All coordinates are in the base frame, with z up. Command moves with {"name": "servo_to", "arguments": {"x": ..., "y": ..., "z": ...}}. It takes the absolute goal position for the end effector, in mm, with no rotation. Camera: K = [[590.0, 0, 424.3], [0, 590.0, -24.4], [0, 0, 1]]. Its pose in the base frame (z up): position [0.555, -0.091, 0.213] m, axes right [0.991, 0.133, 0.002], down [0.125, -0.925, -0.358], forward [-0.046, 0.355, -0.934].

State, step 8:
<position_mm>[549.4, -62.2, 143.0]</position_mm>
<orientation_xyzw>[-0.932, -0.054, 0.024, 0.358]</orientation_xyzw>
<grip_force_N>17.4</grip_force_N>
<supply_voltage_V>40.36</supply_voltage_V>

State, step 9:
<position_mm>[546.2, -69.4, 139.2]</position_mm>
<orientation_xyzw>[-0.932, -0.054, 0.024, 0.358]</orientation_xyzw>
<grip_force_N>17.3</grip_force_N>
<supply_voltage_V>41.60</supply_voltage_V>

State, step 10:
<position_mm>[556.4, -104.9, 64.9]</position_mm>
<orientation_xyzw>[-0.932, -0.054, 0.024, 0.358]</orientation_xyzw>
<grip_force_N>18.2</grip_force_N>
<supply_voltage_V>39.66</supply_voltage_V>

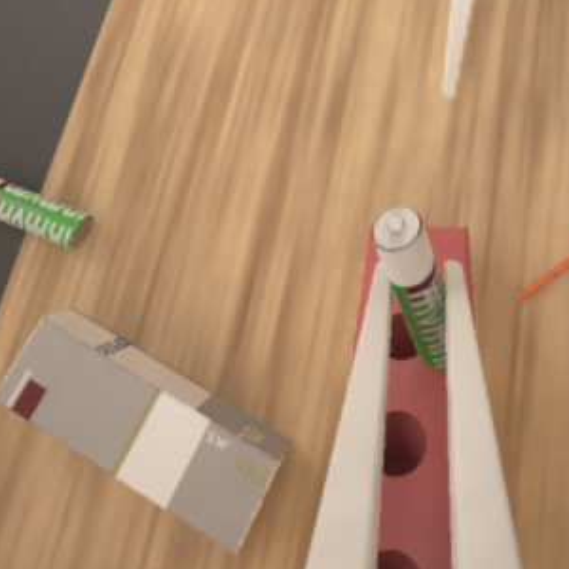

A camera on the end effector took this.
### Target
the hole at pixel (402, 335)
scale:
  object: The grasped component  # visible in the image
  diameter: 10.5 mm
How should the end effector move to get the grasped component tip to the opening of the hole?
{"name": "servo_to", "arguments": {"x": 547.0, "y": -105.2, "z": 57.6}}
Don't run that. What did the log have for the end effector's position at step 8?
[549.4, -62.2, 143.0]
